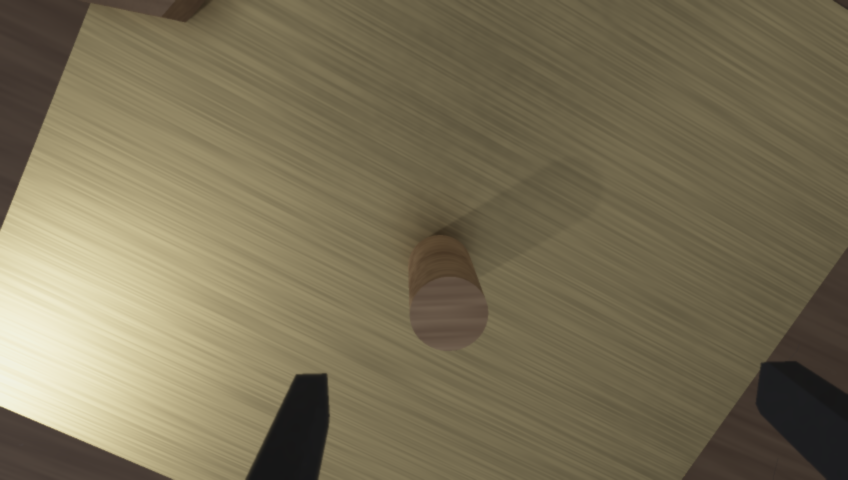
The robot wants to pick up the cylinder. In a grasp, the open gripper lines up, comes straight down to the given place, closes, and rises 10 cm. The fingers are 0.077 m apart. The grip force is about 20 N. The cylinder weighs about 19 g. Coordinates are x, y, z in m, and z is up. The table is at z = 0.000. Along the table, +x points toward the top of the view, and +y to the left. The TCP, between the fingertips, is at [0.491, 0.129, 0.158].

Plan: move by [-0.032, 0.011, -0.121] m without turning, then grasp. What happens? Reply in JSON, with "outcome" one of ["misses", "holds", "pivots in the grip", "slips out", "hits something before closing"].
{"outcome": "holds"}

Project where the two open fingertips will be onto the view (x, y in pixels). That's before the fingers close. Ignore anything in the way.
[337, 315] and [544, 310]

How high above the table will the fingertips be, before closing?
0.037 m

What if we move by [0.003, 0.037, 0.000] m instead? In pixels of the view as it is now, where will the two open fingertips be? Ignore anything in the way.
[112, 384] and [552, 373]

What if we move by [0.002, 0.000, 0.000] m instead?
[328, 384] and [759, 373]
